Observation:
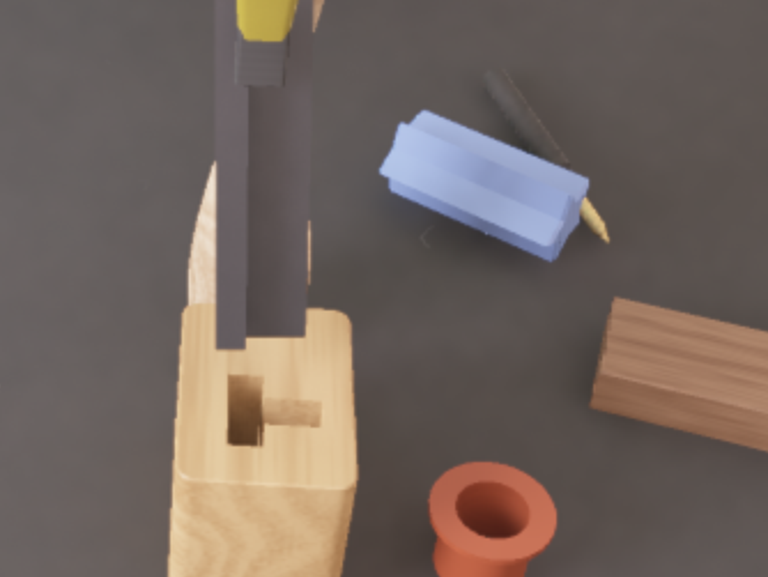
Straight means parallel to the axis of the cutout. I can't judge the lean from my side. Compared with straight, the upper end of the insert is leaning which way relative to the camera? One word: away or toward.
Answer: away
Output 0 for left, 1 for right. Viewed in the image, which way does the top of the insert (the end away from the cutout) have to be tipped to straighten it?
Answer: 1
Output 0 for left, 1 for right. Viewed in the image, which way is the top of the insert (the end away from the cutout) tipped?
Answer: 0
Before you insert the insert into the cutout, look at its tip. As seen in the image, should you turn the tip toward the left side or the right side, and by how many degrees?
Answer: The left side, 5 degrees
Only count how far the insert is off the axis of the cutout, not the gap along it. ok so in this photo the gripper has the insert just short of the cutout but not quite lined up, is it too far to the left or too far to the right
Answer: too far to the left
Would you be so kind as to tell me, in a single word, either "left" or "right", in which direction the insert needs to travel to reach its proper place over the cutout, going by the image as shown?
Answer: right
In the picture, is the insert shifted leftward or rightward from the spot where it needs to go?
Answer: It's shifted leftward.
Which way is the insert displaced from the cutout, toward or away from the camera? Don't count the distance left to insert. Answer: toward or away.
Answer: away
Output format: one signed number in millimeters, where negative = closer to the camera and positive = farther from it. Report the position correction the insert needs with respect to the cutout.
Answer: -11.8
